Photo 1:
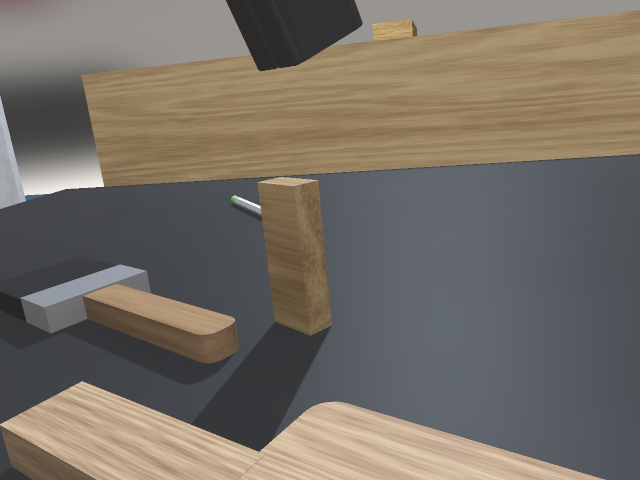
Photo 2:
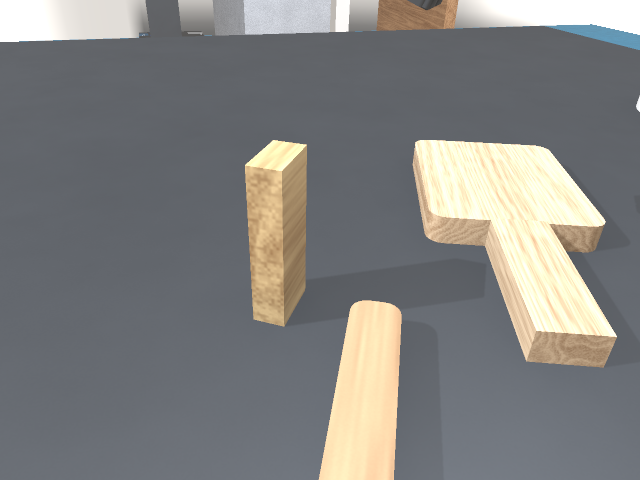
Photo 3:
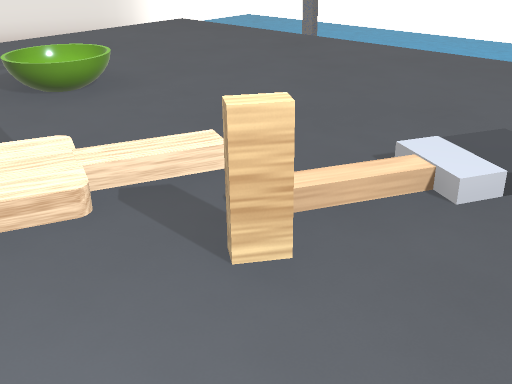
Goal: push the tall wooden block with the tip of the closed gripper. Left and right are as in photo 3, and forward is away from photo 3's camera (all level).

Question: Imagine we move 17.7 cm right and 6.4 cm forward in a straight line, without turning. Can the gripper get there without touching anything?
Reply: Yes.
